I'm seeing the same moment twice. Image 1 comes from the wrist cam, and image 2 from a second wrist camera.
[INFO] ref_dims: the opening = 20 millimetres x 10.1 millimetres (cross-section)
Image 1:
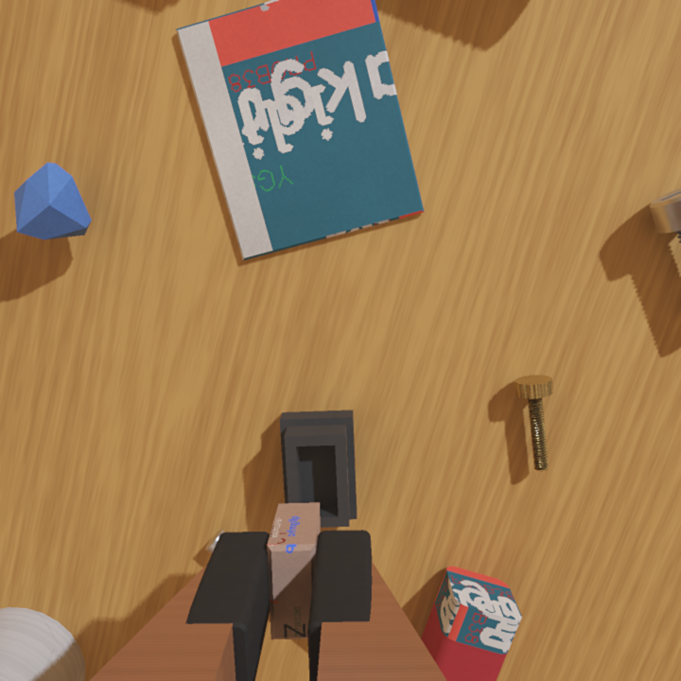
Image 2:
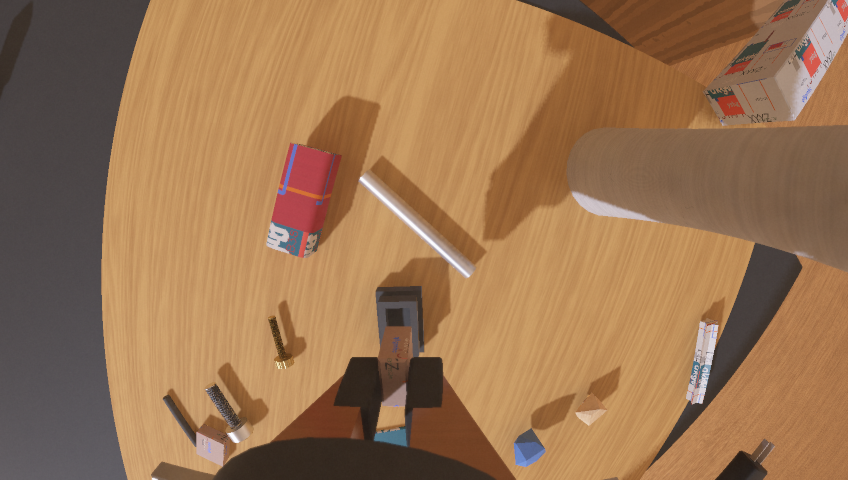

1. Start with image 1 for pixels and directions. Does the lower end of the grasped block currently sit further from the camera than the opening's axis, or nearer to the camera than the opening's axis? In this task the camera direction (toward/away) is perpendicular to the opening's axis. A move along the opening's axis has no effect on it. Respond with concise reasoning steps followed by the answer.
Image 1: leading end at (300, 542), opening at (317, 482)
Image 2: leading end at (400, 348), opening at (398, 330)
Let g be the gap along the axis, d the offset away from image 1's camera, and s the offset to the right in image 1
s ≈ -1.9 mm
In image 1 it looks 13.5 mm out along the axis: 0.41 g + 0.91 d + 0.01 s = 13.5
In image 2 it looks 6.4 mm out along the axis: 0.41 g - 0.91 d + 0.04 s = 6.4
Solving: g = 24.4 mm, d = 3.9 mm
=> Further
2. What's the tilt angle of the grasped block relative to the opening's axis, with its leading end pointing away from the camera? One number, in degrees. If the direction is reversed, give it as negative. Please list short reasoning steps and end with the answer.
If it were straight, the grasped block would be seen about 29° from end-on
It's seen about 25° from end-on
Its tail end leans 29 - 25 = 4° nearer to the camera, so its leading end points further from the camera
=> 4
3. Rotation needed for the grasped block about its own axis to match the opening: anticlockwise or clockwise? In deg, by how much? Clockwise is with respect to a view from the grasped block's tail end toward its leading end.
1° anticlockwise
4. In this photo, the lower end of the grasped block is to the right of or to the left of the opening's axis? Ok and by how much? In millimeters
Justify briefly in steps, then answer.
Leading end at (300, 542), opening at (317, 482)
Gap along the axis ≈ 24.3 mm
Pushed straight in, it lands at (308, 495)
Its miss has a component of 7.1 px to the left
Scale that way ≈ 3.81 px/mm
Offset = 7.1 / 3.81 = 1.9 mm
=> 1.9 mm left
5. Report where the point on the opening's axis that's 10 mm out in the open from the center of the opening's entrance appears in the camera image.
(315, 498)
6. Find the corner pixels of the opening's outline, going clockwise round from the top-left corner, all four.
(295, 446), (335, 445), (338, 516), (300, 518)
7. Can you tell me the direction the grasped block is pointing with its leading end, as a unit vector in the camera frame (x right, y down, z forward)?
[0.00, -0.11, 0.99]
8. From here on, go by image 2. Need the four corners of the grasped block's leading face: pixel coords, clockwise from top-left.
(388, 327), (409, 327), (411, 367), (391, 367)
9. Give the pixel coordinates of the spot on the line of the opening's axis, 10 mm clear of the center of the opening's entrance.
(396, 340)
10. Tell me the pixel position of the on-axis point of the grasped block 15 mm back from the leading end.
(396, 371)
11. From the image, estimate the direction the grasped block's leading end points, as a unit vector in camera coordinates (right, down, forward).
[0.03, -0.26, 0.96]
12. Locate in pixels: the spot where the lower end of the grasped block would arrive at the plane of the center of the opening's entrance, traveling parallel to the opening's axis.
(404, 322)
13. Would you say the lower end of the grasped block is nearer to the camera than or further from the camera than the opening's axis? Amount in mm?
4.1 mm nearer
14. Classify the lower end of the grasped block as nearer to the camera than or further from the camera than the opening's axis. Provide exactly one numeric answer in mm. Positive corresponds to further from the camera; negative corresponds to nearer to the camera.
-4.1
